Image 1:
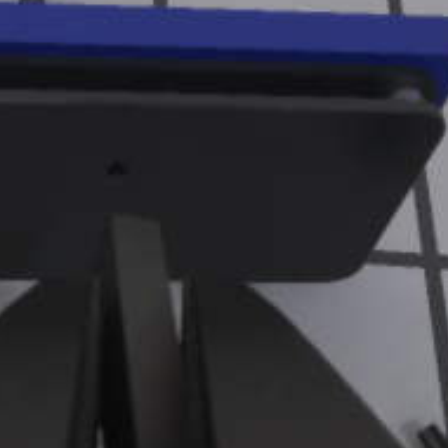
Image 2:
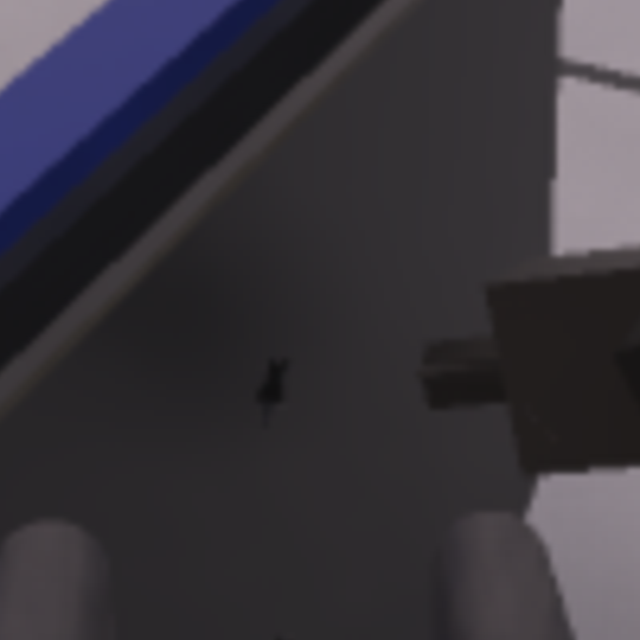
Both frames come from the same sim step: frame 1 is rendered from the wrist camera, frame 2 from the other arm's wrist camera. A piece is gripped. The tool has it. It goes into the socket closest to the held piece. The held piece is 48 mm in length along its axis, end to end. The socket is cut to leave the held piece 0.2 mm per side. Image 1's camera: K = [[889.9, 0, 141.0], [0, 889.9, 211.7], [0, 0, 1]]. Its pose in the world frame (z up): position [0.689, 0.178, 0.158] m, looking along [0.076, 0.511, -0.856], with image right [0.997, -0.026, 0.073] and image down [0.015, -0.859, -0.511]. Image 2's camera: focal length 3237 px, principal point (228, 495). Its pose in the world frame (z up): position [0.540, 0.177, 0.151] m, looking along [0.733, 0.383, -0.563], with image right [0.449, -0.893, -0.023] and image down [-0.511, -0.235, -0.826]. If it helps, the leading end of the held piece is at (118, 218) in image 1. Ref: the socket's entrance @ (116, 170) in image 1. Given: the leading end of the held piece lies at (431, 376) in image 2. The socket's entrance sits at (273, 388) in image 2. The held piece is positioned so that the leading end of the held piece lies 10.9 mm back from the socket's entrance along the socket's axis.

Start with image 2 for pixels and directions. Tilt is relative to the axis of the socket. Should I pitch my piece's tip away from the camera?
No.
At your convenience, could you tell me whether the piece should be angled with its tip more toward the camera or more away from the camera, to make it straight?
Toward
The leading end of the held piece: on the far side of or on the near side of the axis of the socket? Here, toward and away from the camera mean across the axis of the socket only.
near side
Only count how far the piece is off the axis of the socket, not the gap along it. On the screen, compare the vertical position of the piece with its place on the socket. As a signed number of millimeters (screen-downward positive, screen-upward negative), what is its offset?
-3.0 mm
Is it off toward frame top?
Yes
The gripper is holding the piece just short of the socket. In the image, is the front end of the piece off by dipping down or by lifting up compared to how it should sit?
down
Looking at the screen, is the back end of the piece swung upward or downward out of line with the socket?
upward
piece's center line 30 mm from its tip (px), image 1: (139, 380)
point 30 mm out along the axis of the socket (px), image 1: (119, 351)
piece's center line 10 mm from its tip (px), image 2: (580, 361)
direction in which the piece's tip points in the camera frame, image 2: [-0.86, 0.07, 0.51]
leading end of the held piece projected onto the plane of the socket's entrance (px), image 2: (272, 338)
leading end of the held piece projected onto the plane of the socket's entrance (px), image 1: (118, 157)
